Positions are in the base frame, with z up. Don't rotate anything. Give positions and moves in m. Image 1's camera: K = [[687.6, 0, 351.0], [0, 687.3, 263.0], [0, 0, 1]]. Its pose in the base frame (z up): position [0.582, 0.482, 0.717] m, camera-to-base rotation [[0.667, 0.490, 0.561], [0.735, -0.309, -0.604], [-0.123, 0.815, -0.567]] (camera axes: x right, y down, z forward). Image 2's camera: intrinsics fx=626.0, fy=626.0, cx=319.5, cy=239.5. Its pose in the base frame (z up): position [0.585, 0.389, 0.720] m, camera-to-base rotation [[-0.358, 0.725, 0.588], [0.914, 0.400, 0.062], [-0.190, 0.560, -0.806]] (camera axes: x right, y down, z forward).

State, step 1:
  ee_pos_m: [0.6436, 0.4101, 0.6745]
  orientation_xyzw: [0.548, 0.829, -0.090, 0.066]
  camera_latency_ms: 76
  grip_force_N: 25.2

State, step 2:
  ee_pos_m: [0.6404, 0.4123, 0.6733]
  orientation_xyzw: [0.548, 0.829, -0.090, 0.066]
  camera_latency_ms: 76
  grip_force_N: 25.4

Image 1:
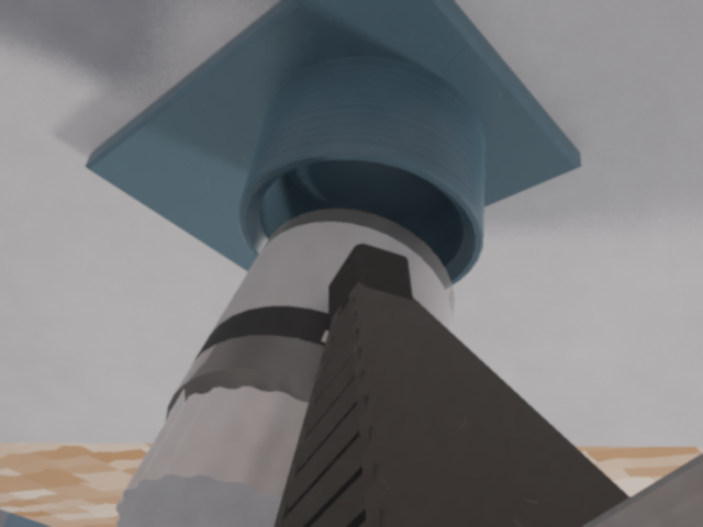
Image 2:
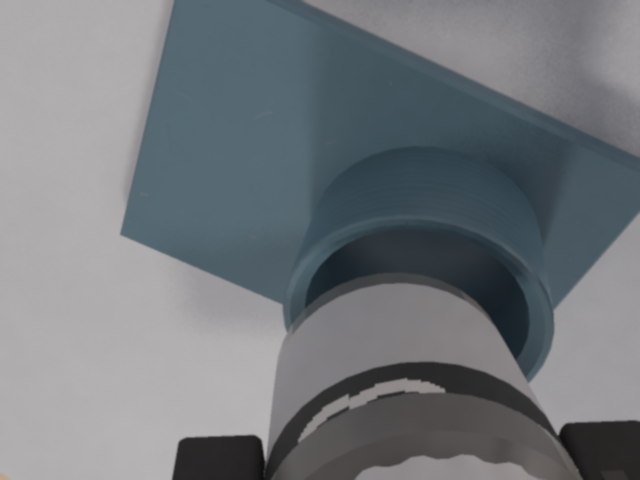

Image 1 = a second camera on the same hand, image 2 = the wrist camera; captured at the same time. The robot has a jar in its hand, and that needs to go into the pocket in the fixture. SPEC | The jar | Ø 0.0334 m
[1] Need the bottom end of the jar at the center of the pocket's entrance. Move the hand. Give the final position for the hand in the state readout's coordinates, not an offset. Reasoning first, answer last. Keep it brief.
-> Now at [0.6404, 0.4123, 0.6733]
Move by [-0.0029, 0.0019, -0.0072]
x: 0.6404 - 0.0029 = 0.6375
y: 0.4123 + 0.0019 = 0.4142
z: 0.6733 - 0.0072 = 0.6661
Answer: [0.6375, 0.4142, 0.6661]
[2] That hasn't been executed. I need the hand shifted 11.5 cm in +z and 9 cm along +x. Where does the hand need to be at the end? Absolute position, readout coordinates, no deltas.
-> [0.7304, 0.4123, 0.7883]
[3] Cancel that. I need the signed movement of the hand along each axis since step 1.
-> [-0.0032, 0.0022, -0.0012]
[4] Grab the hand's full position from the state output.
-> [0.6404, 0.4123, 0.6733]
